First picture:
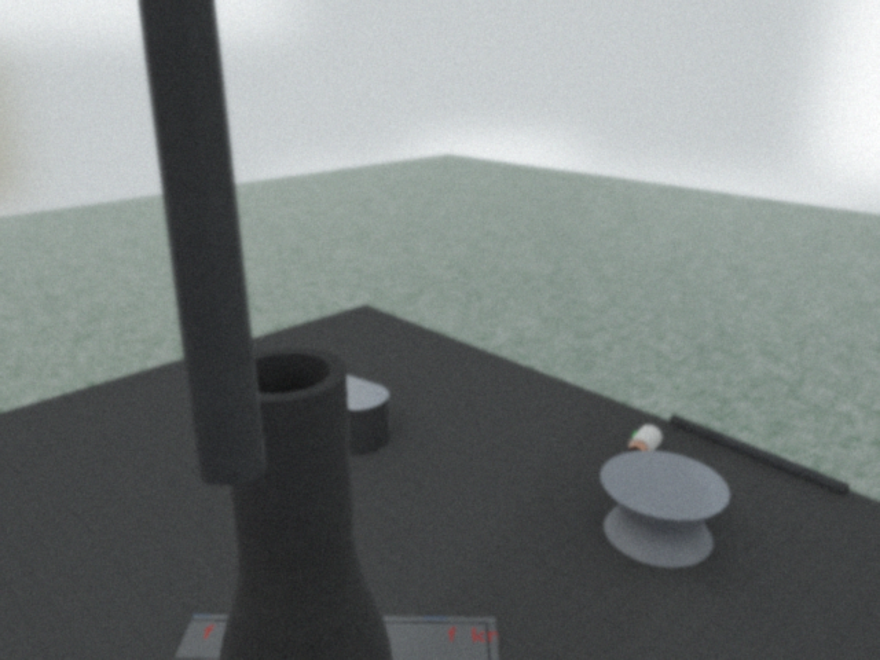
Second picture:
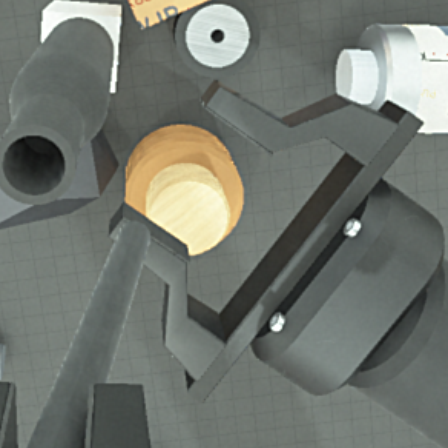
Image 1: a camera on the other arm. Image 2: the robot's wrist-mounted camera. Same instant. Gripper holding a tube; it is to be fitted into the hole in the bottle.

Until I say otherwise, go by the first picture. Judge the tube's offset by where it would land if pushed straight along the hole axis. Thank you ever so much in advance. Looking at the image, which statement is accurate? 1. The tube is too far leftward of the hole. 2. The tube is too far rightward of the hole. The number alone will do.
1
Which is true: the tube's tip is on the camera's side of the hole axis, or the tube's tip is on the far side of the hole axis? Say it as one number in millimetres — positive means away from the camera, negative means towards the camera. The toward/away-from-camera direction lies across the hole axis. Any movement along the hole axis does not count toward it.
-28.8
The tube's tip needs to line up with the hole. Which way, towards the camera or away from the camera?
Away
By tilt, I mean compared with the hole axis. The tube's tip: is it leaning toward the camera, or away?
toward
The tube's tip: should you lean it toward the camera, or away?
away
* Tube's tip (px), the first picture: (232, 471)
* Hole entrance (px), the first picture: (282, 372)
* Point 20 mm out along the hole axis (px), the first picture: (272, 249)
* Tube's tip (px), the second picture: (134, 236)
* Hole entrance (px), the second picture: (34, 165)
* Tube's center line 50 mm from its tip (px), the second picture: (92, 353)
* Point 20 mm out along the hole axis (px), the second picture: (20, 198)
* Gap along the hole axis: 0.8 mm
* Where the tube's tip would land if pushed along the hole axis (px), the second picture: (134, 235)
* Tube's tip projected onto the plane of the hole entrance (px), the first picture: (233, 477)
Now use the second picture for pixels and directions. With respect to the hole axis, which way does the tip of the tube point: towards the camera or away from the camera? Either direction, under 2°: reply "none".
none
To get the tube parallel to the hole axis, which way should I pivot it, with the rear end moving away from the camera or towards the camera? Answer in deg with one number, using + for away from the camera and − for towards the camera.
1.2
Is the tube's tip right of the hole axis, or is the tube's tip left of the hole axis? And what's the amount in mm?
Right, 26.5 mm
